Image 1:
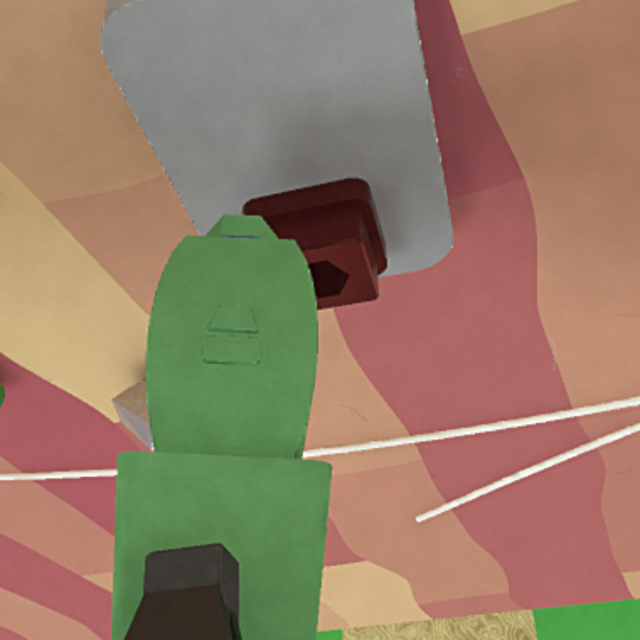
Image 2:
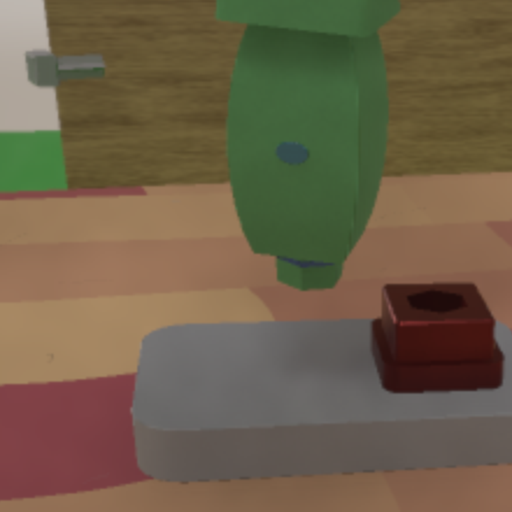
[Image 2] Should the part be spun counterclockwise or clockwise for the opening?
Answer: Counterclockwise

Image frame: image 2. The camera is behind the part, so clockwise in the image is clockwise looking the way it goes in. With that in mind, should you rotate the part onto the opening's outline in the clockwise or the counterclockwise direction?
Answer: Rotate it in the counterclockwise direction.

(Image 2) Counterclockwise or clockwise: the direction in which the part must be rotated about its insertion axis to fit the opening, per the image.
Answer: counterclockwise

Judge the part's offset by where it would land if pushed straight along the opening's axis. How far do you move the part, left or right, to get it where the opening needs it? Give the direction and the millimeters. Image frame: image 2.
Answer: 22.3 mm right

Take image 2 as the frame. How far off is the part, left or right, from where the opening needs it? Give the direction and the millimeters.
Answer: 22.3 mm left

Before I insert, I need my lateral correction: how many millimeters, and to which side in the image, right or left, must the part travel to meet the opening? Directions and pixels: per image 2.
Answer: 22.3 mm, right

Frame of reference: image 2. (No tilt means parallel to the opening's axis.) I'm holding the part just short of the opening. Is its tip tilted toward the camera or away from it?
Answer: Away from the camera.

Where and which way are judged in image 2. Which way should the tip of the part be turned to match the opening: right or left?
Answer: Right

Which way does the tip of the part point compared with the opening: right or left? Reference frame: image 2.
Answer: Left

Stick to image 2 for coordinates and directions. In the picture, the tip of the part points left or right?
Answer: left

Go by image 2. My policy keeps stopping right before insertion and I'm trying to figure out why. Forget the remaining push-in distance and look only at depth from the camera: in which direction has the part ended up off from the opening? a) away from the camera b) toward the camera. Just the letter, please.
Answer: b

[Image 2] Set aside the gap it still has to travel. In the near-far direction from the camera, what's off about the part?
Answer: It's too near the camera.

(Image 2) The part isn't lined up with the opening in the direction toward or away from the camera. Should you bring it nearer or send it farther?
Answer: Farther
